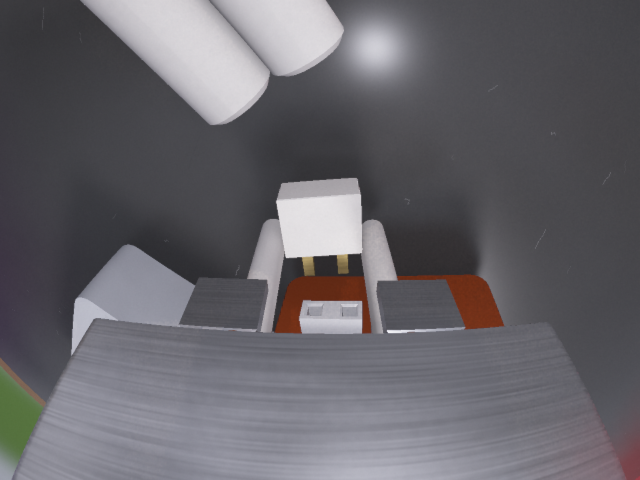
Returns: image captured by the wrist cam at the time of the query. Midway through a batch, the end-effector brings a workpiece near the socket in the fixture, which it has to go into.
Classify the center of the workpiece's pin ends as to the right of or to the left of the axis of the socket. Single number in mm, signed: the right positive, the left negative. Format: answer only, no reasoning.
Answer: -0.5
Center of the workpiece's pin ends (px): [326, 271]
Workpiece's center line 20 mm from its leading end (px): [321, 223]
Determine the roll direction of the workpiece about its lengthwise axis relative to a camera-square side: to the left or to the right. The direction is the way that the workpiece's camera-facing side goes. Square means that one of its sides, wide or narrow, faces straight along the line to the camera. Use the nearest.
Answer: Left
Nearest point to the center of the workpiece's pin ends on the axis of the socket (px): [330, 297]
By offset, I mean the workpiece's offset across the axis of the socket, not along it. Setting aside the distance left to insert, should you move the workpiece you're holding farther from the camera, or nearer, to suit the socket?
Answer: Nearer
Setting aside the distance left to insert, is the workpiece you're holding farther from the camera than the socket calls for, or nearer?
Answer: Farther
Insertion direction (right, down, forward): [0.08, 0.84, 0.54]
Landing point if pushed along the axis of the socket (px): [327, 283]
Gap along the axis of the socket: 5.8 mm
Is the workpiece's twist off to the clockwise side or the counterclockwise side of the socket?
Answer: counterclockwise
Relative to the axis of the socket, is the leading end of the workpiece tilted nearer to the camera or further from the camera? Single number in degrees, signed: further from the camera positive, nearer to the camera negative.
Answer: 0
